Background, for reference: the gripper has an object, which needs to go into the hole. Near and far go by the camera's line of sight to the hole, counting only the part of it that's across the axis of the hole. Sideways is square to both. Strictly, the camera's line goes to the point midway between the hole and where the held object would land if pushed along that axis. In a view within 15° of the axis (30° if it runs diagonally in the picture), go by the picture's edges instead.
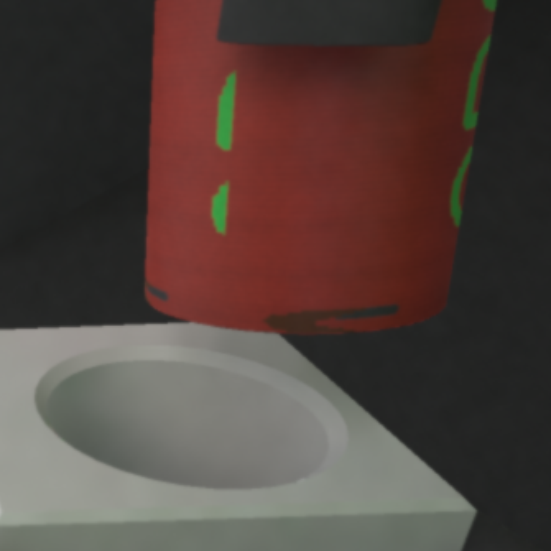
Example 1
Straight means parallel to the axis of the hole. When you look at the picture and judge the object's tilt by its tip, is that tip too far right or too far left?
The tip is too far right.
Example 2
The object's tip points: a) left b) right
b
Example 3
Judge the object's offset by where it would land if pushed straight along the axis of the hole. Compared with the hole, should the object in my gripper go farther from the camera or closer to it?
It should go closer to the camera.
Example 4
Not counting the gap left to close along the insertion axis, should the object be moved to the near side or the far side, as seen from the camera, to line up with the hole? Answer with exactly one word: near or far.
near
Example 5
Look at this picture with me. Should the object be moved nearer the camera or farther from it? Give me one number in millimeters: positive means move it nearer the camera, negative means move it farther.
+7.1 mm
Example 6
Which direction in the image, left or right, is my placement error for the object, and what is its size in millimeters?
Right, 9.1 mm
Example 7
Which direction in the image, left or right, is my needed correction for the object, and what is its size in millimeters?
Left, 9.1 mm
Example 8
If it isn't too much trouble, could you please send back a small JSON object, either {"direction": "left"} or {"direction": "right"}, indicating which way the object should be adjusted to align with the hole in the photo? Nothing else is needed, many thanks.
{"direction": "left"}
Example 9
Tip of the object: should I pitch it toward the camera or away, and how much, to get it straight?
Away, 6°
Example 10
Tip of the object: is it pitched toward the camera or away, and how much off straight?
Toward, 6°
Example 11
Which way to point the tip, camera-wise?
Away from the camera.
